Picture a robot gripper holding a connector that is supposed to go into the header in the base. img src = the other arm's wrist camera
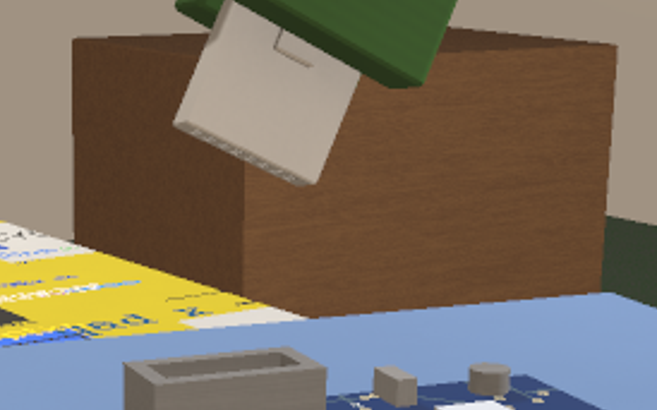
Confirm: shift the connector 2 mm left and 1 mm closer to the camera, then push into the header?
Not yet. Swing the connector's top 21° left and 19° closer to the camera, pivoting on its leading end. Twist it 7° counterclockwise, as seen from its top. Then make that move, and push it straight in.
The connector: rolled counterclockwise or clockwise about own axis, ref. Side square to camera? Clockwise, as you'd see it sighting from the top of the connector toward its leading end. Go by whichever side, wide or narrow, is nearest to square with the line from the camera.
counterclockwise
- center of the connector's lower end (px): [243, 155]
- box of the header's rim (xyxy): [146, 351, 302, 378]
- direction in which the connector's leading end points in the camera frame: [-0.38, 0.92, -0.06]
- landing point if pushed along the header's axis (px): [240, 363]
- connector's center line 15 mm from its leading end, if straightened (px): [245, 37]
